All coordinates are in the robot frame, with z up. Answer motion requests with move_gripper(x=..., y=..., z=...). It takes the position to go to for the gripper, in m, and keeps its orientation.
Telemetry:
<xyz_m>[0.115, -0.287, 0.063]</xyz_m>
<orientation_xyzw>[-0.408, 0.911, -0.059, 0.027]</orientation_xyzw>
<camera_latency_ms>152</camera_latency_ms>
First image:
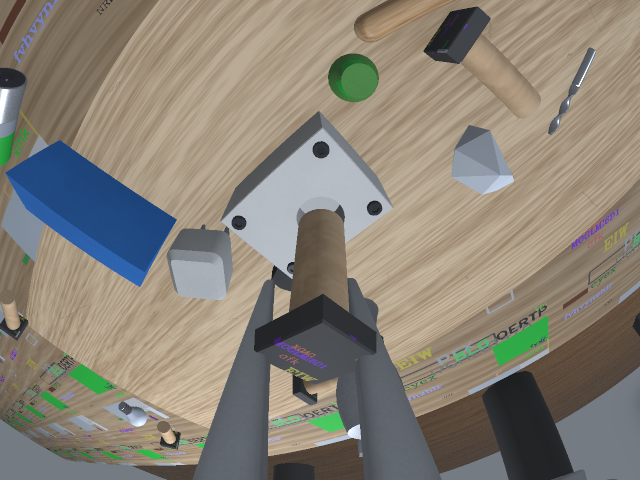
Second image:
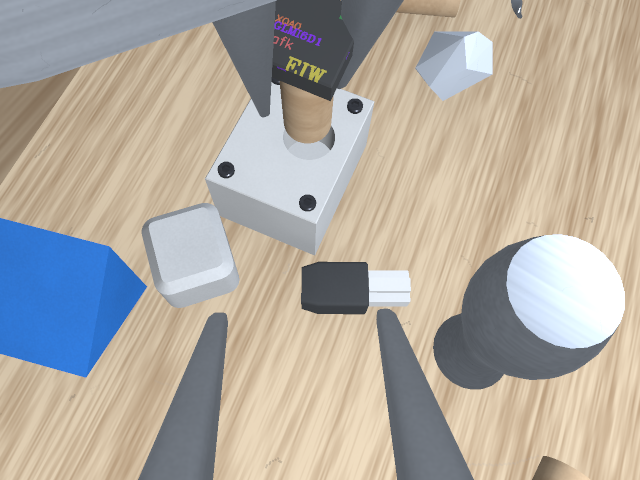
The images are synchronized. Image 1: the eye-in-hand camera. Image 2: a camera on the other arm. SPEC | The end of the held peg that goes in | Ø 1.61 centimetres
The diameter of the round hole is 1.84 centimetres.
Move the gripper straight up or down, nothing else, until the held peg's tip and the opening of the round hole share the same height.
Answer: move_gripper(x=0.115, y=-0.287, z=0.055)
